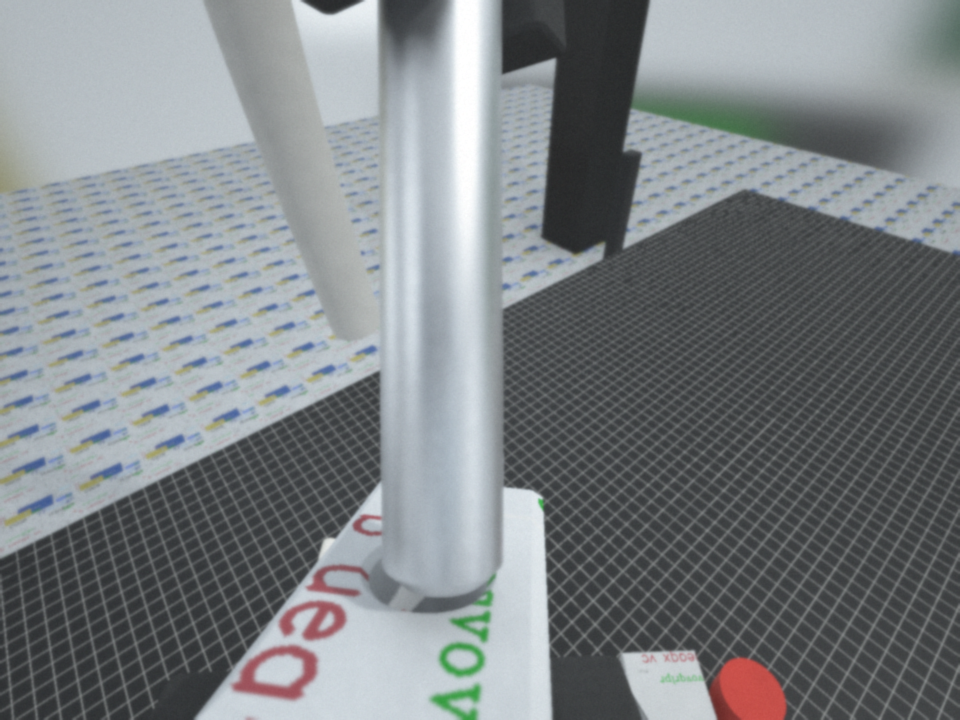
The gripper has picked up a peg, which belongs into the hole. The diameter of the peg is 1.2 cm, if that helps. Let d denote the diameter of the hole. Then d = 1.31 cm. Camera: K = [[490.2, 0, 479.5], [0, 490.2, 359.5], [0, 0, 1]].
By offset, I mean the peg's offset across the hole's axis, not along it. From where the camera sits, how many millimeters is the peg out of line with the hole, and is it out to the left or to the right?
1.5 mm, to the right
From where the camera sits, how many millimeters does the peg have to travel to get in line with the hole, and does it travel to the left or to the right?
1.5 mm, to the left
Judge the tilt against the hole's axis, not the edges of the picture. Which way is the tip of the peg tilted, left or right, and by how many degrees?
Right, 4 degrees
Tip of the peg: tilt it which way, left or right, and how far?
4° to the left
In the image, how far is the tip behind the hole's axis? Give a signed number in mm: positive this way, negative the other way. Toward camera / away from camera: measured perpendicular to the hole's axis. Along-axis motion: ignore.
-5.4
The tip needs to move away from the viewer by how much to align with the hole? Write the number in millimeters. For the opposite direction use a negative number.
5.4
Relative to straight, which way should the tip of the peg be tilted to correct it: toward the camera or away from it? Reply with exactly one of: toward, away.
away
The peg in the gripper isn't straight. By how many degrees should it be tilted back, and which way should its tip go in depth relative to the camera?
8°, tip away from the camera
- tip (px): [443, 575]
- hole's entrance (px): [429, 568]
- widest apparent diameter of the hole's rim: 119 px
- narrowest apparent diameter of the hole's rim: 69 px
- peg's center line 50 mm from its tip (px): [440, 66]
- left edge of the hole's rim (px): [369, 566]
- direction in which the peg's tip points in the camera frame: [0.01, 1.00, 0.02]
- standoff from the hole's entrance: 2.7 mm
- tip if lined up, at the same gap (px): [430, 546]
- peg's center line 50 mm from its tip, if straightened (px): [476, 25]
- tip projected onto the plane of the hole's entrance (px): [442, 600]
